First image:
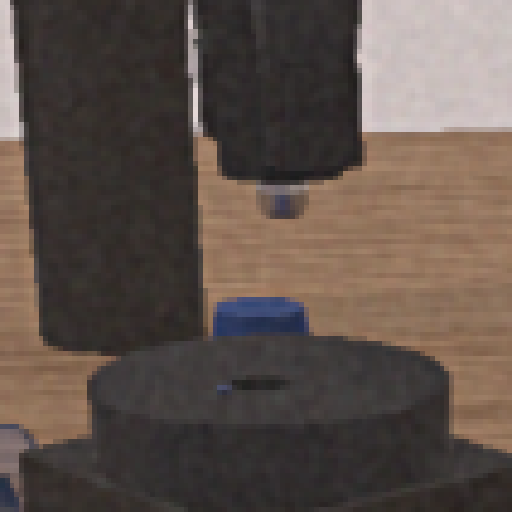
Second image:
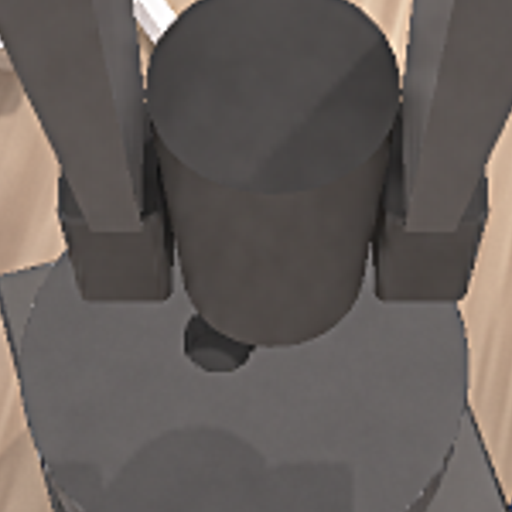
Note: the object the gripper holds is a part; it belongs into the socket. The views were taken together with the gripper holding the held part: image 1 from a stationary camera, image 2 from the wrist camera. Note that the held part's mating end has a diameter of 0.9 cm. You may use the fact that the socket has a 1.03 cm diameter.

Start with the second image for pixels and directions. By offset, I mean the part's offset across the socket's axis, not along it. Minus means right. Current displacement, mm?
-7.2 mm
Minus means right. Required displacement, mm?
7.2 mm
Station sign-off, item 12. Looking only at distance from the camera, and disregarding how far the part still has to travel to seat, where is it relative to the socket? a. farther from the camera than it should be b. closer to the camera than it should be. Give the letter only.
b
